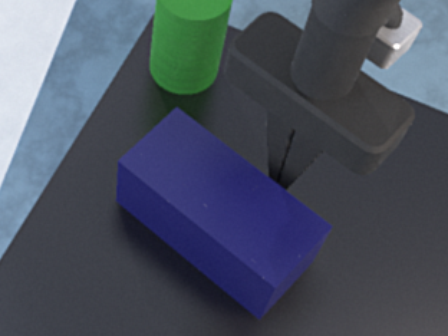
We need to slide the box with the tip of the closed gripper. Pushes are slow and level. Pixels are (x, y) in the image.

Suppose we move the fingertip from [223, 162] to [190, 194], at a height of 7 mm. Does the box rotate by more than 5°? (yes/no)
yes
